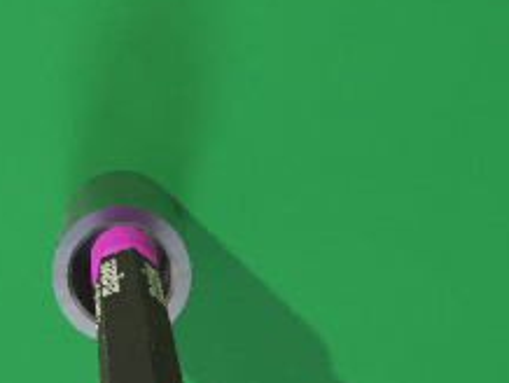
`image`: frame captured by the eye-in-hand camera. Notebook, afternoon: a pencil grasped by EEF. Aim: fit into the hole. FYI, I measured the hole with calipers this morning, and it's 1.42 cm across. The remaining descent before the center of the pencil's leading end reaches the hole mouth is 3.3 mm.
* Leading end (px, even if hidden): (123, 256)
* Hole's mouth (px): (121, 276)
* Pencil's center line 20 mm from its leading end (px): (129, 303)
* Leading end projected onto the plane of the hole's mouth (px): (122, 251)
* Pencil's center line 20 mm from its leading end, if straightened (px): (123, 290)
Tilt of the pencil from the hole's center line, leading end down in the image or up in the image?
Up
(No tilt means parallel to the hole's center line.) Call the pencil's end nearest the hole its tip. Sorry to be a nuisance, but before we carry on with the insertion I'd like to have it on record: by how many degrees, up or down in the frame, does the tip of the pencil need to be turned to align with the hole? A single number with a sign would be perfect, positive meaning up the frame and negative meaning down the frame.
-5°
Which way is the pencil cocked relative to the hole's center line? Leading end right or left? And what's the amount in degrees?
2° left
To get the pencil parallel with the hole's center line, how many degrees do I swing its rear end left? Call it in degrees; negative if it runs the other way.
2
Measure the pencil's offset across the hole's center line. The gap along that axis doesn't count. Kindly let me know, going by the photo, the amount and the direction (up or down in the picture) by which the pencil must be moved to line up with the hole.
Down, 3.6 mm
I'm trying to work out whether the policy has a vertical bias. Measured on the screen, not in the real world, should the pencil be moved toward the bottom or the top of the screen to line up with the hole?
Bottom
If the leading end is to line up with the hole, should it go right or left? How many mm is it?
0.2 mm left
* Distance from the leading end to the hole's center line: 3.6 mm
